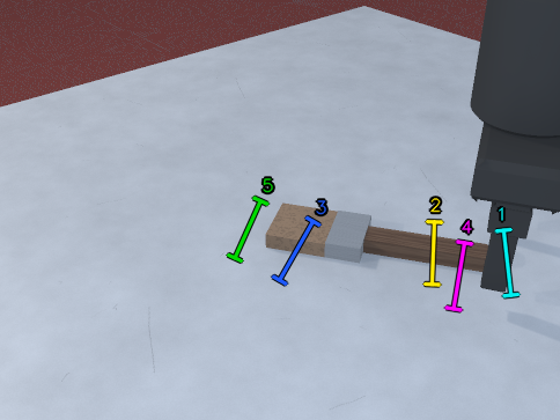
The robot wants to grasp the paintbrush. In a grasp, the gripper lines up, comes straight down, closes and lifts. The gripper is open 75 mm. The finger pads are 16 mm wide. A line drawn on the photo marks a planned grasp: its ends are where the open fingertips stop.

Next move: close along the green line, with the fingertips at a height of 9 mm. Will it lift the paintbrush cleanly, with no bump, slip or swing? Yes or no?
No
